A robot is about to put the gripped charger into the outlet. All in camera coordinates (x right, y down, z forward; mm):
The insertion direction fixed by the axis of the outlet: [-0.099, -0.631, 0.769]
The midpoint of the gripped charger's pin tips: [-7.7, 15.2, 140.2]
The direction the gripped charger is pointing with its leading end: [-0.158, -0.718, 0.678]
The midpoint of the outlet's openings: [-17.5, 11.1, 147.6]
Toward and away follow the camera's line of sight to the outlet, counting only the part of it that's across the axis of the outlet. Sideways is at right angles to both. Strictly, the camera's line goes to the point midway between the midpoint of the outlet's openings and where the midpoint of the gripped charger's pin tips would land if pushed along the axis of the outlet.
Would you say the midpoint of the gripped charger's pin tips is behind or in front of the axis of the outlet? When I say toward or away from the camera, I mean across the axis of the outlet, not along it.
in front

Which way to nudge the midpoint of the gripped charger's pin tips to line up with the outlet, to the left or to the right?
left

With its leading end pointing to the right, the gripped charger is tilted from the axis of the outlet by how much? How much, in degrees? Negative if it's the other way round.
-4

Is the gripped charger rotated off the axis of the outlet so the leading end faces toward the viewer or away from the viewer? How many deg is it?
toward, 7°
